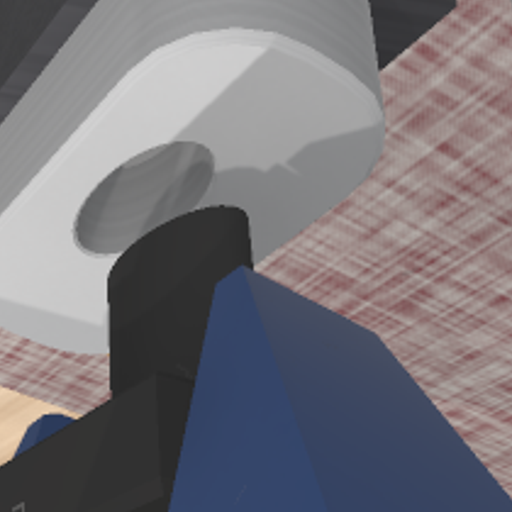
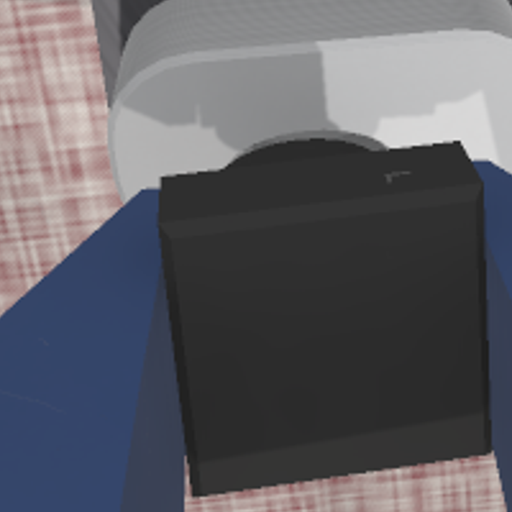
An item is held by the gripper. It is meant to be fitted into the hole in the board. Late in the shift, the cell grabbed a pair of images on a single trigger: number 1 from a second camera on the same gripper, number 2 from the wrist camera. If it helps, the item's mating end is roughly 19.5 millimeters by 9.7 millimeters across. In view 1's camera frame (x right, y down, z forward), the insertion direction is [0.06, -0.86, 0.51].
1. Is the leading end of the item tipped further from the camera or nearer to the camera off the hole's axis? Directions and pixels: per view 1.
nearer
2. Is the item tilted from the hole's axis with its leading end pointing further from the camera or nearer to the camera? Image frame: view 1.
nearer
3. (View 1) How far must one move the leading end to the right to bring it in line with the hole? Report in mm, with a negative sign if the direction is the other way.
-3.4
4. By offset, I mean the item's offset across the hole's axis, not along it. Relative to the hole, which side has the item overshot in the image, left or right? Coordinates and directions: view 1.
Right
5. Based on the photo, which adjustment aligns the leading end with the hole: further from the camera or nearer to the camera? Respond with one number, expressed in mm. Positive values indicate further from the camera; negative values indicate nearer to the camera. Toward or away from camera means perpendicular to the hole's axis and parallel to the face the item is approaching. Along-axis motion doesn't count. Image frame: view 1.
-0.6
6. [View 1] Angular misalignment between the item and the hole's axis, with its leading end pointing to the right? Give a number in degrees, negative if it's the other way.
-4
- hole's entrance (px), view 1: (141, 204)
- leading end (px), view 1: (174, 255)
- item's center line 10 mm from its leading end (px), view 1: (179, 344)
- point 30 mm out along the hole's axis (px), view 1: (132, 464)
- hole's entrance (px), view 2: (311, 168)
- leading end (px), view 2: (299, 178)
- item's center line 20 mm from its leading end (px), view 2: (320, 279)
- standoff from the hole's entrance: 6.1 mm
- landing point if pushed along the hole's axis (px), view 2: (296, 147)
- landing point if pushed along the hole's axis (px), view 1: (175, 208)
